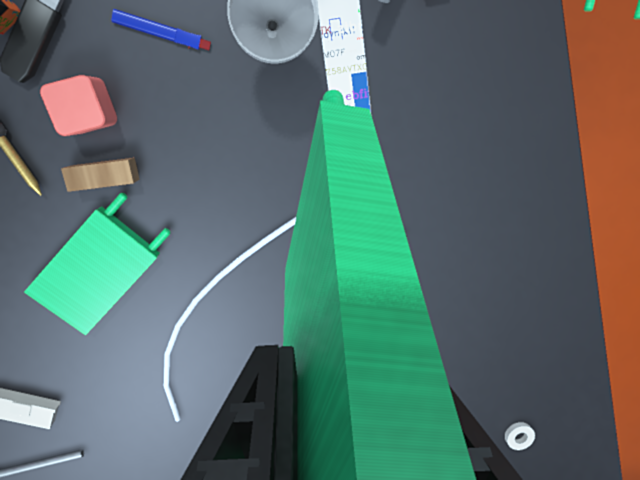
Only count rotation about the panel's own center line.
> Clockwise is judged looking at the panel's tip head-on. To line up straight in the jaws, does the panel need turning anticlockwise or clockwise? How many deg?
13° clockwise
